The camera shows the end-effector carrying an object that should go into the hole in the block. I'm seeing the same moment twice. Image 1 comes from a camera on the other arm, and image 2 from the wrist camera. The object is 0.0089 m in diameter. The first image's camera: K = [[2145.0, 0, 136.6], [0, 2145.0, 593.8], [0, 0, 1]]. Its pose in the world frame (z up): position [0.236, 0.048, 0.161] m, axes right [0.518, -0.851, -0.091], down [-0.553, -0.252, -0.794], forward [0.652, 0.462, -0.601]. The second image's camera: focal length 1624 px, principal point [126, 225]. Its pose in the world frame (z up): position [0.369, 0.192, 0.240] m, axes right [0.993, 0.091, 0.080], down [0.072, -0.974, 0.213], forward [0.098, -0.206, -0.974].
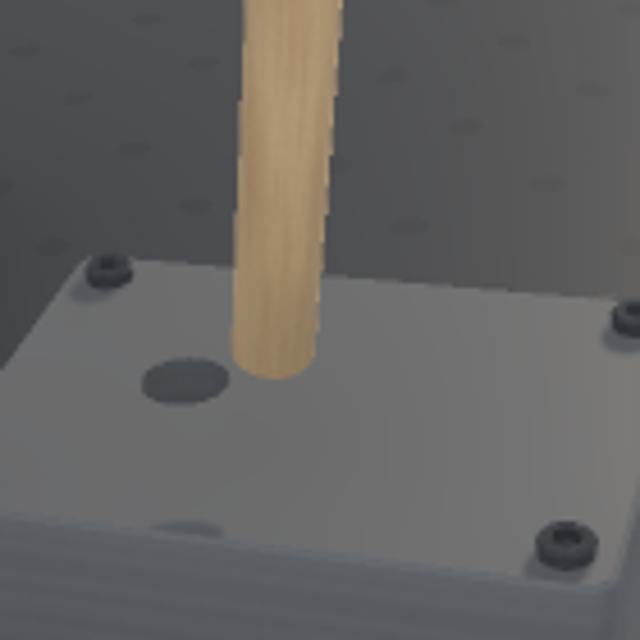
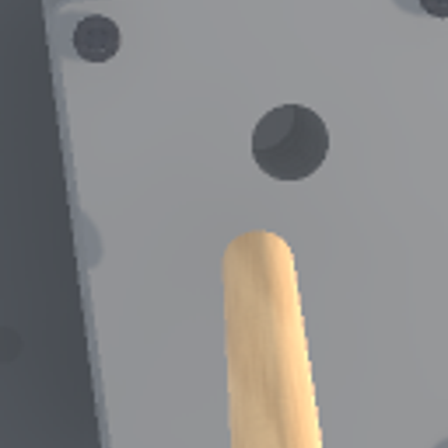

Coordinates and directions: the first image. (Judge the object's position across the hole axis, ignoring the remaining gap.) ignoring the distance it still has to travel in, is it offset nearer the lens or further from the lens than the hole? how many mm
nearer the lens, 11.1 mm

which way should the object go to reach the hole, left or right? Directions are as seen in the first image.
left

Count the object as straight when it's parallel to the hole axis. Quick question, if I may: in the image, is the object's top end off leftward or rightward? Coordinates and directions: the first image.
It is off 5° rightward.

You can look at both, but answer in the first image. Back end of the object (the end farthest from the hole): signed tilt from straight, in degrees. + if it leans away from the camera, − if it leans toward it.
-10°
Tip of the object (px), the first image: [272, 350]
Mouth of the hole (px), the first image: [185, 381]
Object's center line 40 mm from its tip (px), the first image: [292, 20]
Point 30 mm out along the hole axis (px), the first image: [162, 136]
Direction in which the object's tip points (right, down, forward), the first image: [0.00, 0.68, 0.73]
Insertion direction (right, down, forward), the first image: [0.09, 0.79, 0.60]
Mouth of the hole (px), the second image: [290, 142]
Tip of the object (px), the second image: [257, 263]
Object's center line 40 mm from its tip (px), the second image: [272, 413]
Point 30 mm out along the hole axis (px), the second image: [338, 186]
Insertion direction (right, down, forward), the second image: [-0.08, -0.21, 0.97]
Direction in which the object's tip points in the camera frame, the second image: [0.04, -0.36, 0.93]
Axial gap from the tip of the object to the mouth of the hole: 9.6 mm
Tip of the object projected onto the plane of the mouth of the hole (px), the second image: [246, 246]
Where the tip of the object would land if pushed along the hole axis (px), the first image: [277, 427]

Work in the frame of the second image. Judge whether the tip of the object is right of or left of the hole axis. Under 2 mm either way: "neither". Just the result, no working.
Left

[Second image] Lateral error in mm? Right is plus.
-5.6 mm
